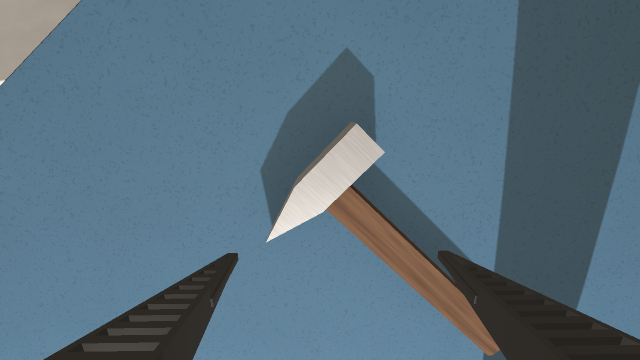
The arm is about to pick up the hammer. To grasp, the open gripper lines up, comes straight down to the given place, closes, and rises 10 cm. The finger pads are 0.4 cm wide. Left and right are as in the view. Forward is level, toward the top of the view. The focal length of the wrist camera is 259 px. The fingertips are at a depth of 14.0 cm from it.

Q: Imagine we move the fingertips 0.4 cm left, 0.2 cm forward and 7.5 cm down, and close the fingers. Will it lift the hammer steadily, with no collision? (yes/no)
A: no
